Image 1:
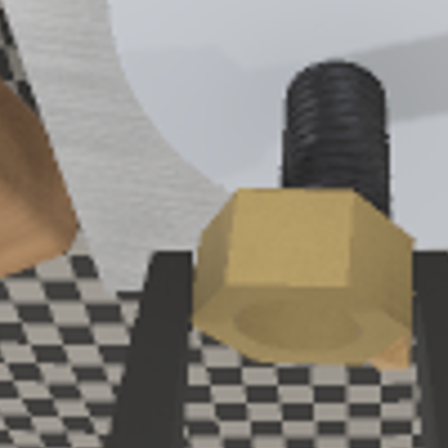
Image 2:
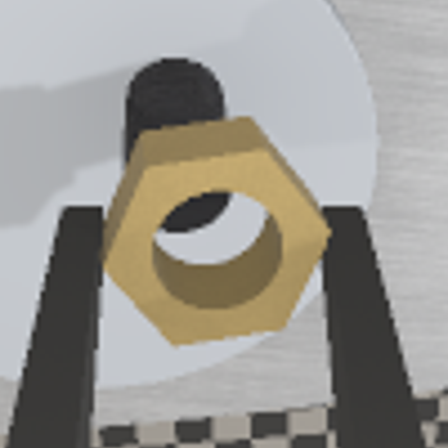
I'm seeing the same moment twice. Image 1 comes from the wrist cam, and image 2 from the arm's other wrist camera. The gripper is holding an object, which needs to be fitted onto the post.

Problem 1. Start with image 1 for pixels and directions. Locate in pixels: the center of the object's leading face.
(306, 235)

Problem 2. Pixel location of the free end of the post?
(335, 221)

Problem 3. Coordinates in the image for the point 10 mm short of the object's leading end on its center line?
(300, 302)

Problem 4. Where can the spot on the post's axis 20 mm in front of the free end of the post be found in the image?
(334, 340)

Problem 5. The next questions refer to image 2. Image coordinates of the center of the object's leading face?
(207, 209)

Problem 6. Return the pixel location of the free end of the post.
(178, 191)

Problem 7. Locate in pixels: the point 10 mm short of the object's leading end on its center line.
(214, 240)

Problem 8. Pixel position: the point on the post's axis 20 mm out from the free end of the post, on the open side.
(181, 282)

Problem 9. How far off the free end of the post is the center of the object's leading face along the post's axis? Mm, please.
3.4 mm

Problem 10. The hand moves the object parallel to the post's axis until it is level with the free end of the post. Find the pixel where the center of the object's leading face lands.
(206, 195)

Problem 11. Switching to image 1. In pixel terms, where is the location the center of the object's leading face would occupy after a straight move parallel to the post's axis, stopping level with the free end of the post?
(307, 216)

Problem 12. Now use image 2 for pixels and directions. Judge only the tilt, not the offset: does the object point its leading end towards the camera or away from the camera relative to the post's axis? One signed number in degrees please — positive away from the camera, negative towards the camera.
13

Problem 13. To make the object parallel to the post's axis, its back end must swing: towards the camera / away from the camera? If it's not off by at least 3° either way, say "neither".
Away

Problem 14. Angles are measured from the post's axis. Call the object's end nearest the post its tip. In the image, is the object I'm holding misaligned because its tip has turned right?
No

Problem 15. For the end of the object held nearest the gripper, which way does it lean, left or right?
right

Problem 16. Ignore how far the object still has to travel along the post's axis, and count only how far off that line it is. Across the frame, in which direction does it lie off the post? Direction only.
right
